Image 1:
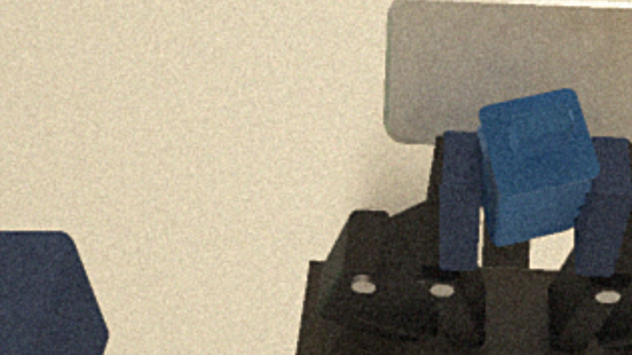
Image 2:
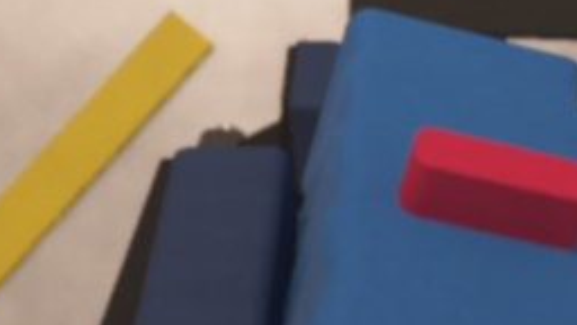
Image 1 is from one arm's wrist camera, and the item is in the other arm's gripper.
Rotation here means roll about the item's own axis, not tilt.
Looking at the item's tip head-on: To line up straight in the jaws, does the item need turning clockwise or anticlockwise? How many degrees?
clockwise, 16°

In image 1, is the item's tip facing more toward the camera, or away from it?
toward

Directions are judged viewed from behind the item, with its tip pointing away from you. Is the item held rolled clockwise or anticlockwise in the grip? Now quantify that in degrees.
clockwise, 16°

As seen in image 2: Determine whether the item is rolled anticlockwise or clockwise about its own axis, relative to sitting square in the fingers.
clockwise
